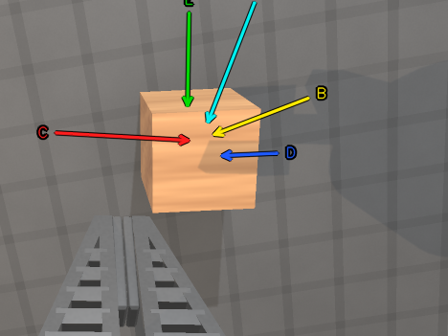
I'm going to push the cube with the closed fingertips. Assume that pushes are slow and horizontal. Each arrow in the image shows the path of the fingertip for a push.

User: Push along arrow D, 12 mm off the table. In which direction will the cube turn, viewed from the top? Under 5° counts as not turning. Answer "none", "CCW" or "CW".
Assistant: CW
